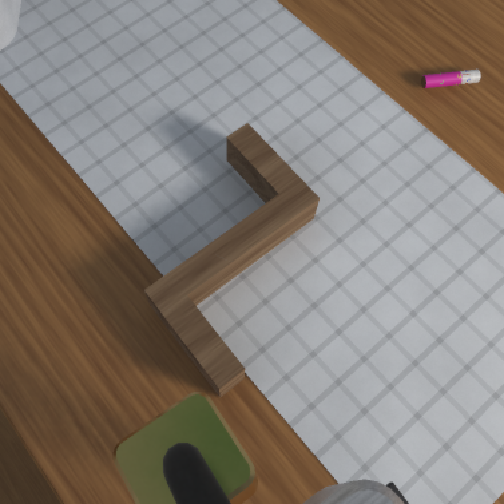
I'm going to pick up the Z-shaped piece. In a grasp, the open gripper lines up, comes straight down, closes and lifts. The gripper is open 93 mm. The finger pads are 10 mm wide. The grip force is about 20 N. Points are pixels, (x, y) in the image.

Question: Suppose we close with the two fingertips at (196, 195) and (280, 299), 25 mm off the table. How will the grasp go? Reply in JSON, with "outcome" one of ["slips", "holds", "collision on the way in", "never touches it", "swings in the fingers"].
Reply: {"outcome": "holds"}
